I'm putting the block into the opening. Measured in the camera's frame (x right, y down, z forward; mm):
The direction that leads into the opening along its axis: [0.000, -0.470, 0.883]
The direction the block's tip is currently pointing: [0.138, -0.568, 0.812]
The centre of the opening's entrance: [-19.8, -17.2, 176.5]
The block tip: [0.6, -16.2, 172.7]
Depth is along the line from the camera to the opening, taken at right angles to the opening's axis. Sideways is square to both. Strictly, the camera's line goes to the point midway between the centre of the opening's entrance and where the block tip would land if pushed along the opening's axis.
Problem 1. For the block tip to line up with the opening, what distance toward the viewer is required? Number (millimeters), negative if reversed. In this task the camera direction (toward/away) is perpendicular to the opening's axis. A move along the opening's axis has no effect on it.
-3.8

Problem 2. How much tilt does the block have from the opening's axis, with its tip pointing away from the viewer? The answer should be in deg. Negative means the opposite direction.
-8.0

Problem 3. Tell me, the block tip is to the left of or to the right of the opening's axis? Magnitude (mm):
right, 20.1 mm

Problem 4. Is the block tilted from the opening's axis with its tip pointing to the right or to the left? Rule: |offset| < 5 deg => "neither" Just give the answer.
right
